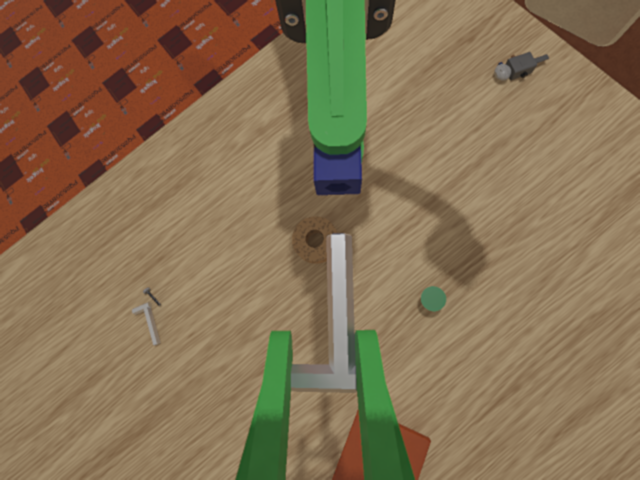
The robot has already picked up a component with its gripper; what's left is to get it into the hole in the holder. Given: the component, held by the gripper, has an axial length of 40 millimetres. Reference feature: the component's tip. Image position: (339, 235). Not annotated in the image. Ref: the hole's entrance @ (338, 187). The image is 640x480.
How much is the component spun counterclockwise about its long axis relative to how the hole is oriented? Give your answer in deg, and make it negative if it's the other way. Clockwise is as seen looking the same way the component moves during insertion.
+5
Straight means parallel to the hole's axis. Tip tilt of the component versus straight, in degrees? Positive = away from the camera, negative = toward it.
-4°
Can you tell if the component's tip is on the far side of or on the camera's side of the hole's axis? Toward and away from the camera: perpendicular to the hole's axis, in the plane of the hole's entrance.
Far side
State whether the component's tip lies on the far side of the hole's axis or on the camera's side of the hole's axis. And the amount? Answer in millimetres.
Far side, 1.2 mm
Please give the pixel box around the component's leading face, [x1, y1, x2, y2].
[328, 233, 349, 236]
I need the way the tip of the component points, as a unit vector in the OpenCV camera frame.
[-0.02, -0.99, 0.14]
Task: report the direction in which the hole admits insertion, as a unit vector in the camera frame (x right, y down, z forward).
[-0.01, -0.98, 0.22]
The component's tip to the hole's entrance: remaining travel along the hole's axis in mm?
13.0 mm
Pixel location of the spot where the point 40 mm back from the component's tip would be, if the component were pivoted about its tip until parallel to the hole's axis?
(342, 394)
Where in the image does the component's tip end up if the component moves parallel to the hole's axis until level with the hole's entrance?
(338, 189)
